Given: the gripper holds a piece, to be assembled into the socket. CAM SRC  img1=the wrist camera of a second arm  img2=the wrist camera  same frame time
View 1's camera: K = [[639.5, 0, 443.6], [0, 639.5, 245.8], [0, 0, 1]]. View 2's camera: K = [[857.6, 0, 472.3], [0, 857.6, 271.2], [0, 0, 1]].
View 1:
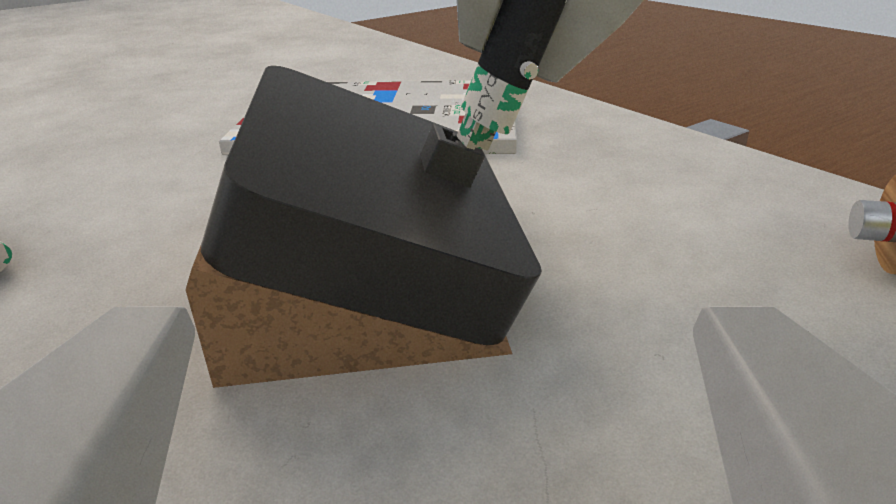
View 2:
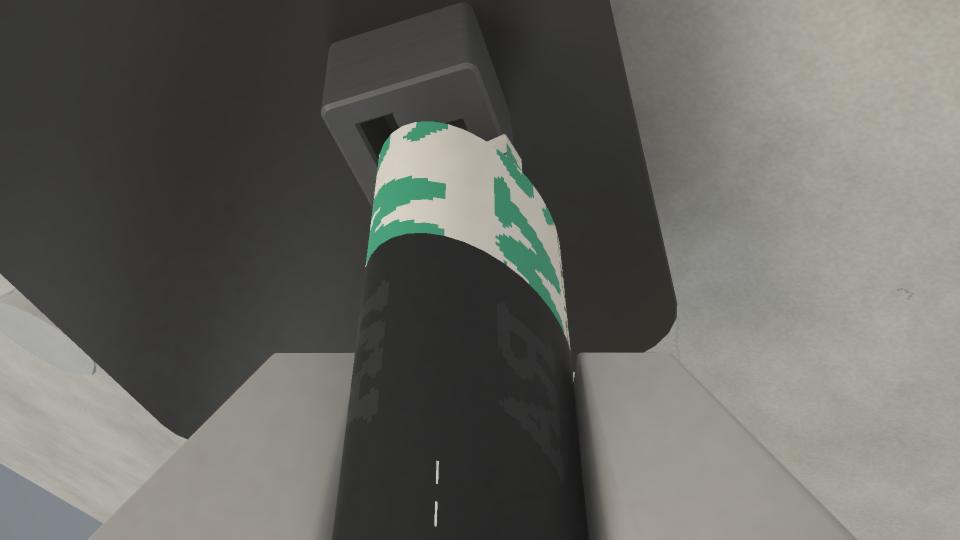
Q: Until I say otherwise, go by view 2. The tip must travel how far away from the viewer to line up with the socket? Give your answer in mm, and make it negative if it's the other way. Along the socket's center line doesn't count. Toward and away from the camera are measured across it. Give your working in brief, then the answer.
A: View 2: tip at (473, 162), socket at (423, 149)
View 1: tip at (473, 145), socket at (459, 138)
Let g be the gap along the axis, d the offset away from view 2's camera, and s the offset to the right in view 2
s ≈ 5.1 mm
In view 2 it looks 1.3 mm out along the axis: 0.62 g + 0.78 d - 0.04 s = 1.3
In view 1 it looks 0.0 mm out along the axis: 0.97 g - 0.26 d = 0.0
Solving: g = 0.4 mm, d = 1.6 mm
So: -1.6
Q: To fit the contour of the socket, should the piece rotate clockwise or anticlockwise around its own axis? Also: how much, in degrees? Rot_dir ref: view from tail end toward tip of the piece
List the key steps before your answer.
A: Across its tip, its midline runs from (436, 178) to (511, 145)
Matched to the socket, that would run from (433, 172) to (514, 151)
So it's rolled about 11° anticlockwise
So: 11° clockwise
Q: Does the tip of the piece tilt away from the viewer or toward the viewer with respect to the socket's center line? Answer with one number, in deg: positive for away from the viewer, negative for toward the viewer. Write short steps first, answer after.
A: Tip at (473, 162)
30 mm back along its center line: (473, 395)
If it were straight, that would be at (490, 399)
The difference has a component of 4.2 px toward the viewer
At about 7.27 px/mm, that's 4.2 / 7.27 = 0.6 mm
Its tail end leans asin(0.6 / 30) = 1° that way, so its tip points away from the viewer
So: 1
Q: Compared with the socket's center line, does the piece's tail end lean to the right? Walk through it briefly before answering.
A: Tip at (473, 162)
30 mm back along its center line: (473, 395)
If it were straight, that would be at (490, 399)
The difference has a component of 16.6 px to the left
At about 12.48 px/mm, that's 16.6 / 12.48 = 1.3 mm
Its tail end leans asin(1.3 / 30) = 2° that way, so its tip points to the right
So: No
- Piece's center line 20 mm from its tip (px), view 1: (498, 86)
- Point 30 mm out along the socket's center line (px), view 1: (499, 51)
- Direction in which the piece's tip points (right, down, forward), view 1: [-0.36, 0.85, 0.39]
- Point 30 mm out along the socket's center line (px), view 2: (425, 386)
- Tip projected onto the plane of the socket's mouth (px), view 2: (473, 159)
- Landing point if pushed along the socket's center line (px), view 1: (473, 146)
